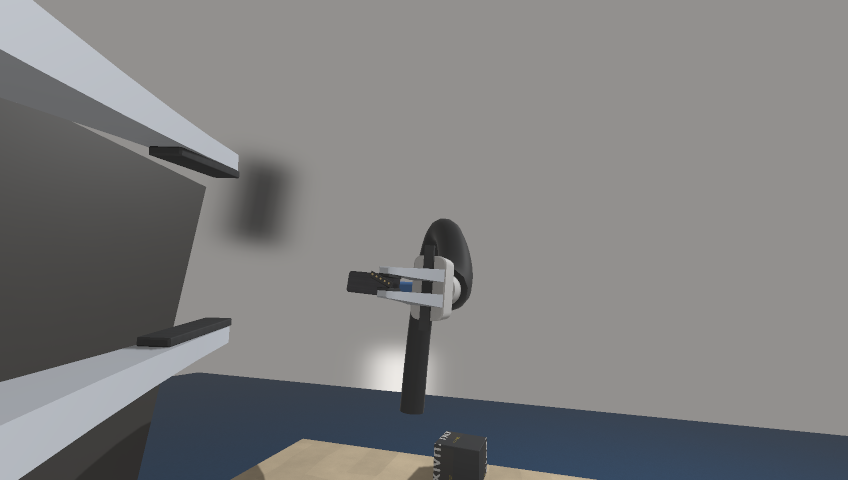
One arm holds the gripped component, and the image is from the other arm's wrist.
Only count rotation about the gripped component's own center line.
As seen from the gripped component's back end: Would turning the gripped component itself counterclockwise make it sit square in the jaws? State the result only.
no
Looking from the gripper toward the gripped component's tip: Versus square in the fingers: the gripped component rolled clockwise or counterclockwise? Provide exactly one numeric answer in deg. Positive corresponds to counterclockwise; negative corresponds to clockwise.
+25
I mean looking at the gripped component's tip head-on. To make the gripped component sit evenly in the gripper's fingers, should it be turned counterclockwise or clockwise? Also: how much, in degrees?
counterclockwise, 25°
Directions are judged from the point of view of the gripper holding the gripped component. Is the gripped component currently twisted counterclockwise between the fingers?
yes
